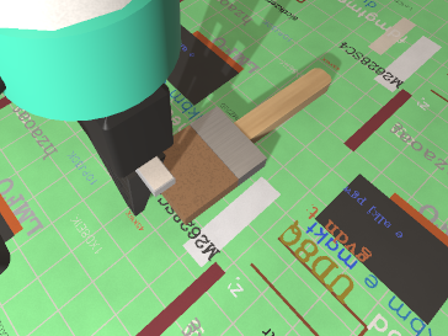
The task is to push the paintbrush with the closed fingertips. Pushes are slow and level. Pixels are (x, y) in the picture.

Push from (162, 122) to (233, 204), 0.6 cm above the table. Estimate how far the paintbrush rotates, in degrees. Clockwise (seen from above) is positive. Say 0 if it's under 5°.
-41
